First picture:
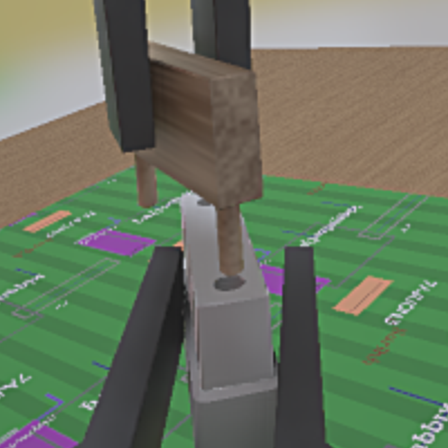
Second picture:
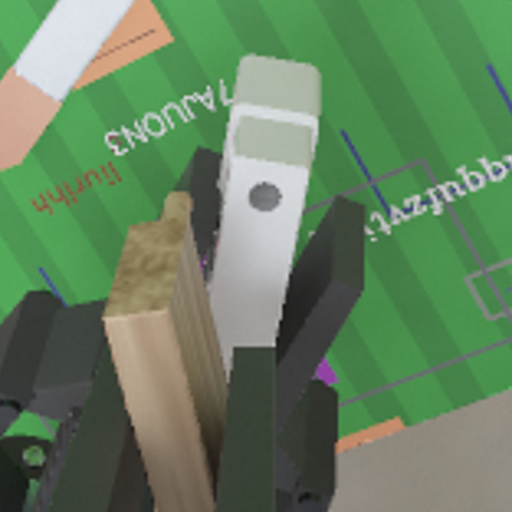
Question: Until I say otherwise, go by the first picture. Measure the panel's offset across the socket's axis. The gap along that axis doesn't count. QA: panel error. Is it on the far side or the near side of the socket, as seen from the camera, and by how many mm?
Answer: Near side, 1 mm

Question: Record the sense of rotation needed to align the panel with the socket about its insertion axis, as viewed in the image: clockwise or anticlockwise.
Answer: clockwise

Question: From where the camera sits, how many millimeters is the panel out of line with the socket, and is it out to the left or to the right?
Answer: 6 mm, to the left

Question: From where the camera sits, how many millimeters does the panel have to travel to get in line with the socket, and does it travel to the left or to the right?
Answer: 6 mm, to the right

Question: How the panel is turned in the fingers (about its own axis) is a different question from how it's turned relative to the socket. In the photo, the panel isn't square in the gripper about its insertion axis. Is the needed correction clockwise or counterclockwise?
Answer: Clockwise

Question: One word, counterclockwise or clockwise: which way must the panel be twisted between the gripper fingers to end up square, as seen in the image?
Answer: clockwise

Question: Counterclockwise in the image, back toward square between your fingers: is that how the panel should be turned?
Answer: No
